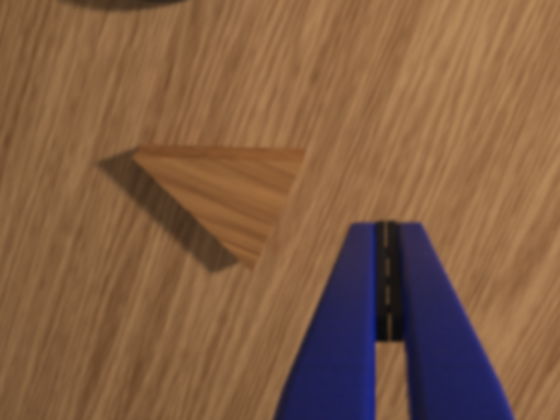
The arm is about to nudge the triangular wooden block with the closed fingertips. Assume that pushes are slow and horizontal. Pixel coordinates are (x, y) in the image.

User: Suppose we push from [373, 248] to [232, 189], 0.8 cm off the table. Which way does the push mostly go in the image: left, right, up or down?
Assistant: left

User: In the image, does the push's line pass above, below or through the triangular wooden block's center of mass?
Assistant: Through it

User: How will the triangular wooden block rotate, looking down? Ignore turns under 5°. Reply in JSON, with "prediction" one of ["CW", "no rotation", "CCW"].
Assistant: {"prediction": "no rotation"}
